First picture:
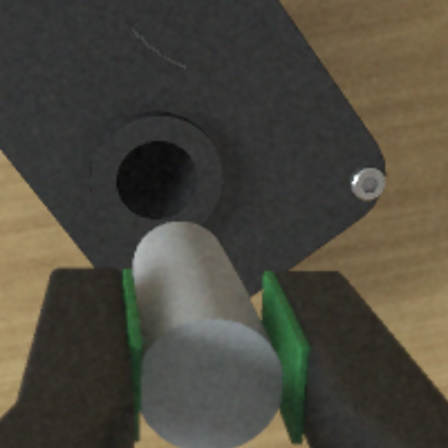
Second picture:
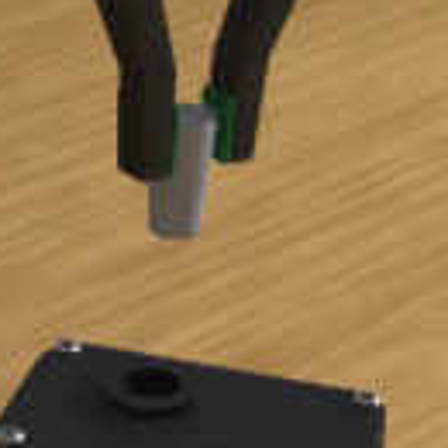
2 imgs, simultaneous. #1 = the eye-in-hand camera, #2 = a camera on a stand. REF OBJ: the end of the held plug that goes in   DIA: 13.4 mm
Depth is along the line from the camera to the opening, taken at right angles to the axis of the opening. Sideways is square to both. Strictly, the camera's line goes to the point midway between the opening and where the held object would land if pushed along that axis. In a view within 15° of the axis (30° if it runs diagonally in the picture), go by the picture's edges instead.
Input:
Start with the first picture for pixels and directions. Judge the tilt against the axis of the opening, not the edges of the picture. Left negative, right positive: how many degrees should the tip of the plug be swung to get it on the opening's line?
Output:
-4°

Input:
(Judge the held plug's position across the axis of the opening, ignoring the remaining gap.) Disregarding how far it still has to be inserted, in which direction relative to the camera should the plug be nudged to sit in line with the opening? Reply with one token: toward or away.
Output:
away

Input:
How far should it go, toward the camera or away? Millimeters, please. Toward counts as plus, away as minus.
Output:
-2.6 mm
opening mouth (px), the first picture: (157, 180)
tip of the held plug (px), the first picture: (179, 264)
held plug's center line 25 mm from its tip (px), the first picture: (206, 373)
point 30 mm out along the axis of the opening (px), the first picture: (190, 249)
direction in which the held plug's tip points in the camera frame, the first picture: [-0.01, -0.21, 0.98]
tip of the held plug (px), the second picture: (173, 229)
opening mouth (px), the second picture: (151, 382)
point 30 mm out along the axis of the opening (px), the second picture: (156, 264)
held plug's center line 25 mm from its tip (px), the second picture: (183, 123)
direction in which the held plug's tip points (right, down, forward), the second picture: [-0.08, 0.95, 0.29]
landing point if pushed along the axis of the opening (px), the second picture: (165, 381)
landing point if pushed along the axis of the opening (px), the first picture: (139, 172)

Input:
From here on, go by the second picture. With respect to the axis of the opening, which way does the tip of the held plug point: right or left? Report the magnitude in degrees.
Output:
left, 2°
